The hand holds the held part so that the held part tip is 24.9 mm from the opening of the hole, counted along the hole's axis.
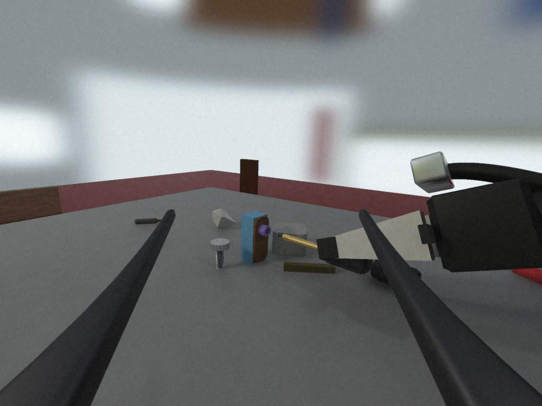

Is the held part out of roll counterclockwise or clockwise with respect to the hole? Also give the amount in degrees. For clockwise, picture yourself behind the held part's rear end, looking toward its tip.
Unclear from this view: probably between 72° clockwise and 7° clockwise. I'd look again from closer, or from another side.
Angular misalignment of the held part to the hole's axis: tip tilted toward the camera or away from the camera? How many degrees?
toward, 1°
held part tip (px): [283, 236]
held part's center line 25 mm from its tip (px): [301, 241]
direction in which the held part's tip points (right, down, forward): [-0.78, -0.18, 0.60]
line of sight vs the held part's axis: 58°
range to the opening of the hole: 33.2 cm
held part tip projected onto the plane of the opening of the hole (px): [267, 231]
